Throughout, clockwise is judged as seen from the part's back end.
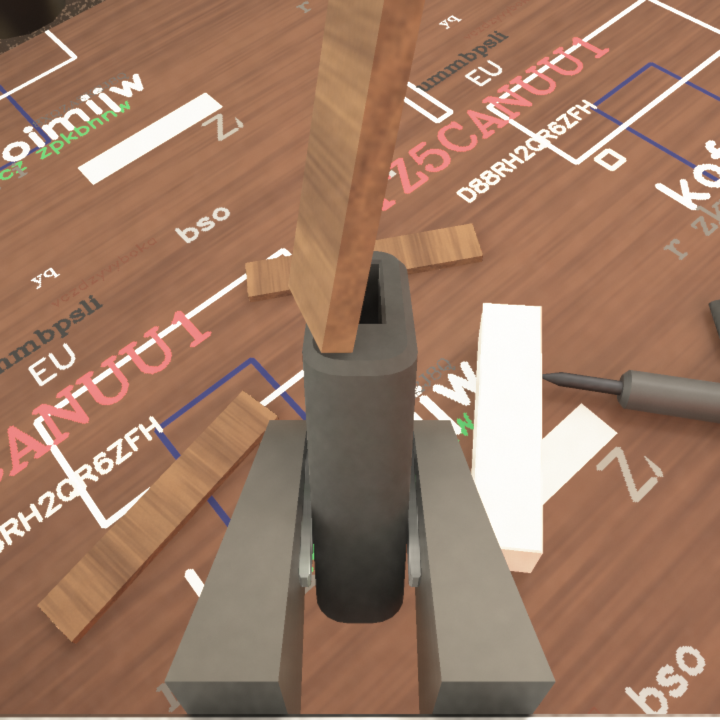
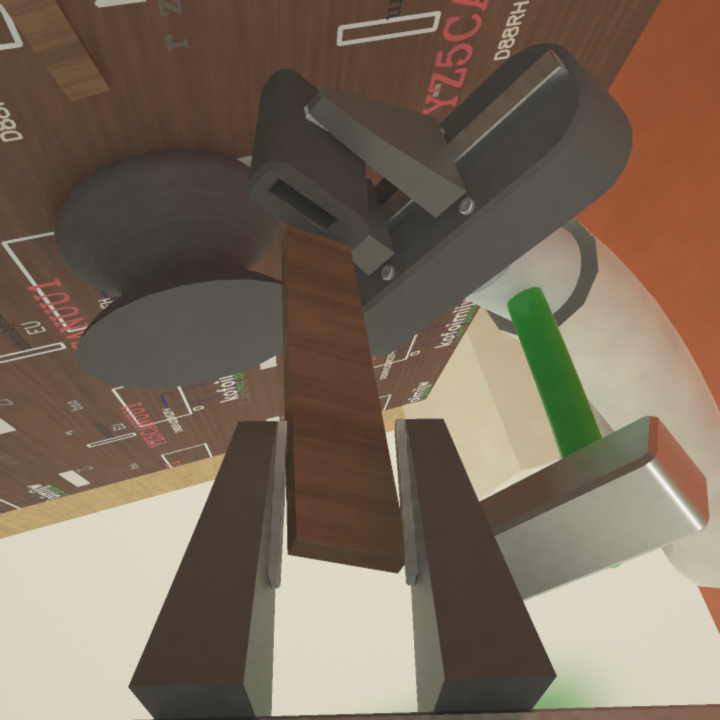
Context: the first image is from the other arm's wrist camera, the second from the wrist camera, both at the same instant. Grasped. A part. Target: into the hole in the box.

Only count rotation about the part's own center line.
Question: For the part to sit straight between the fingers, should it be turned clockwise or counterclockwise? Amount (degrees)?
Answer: 23 degrees counterclockwise
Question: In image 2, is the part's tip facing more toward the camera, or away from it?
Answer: Away
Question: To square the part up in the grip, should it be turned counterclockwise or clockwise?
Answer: Counterclockwise
